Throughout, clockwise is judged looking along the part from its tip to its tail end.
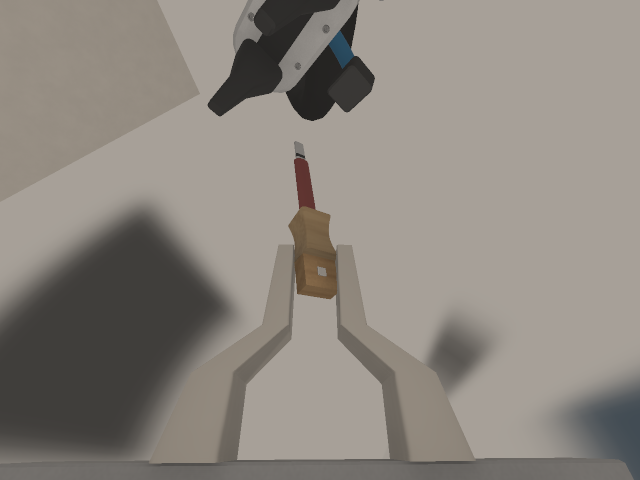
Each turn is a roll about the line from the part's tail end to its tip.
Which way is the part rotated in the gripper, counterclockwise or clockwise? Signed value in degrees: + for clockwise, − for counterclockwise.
-30
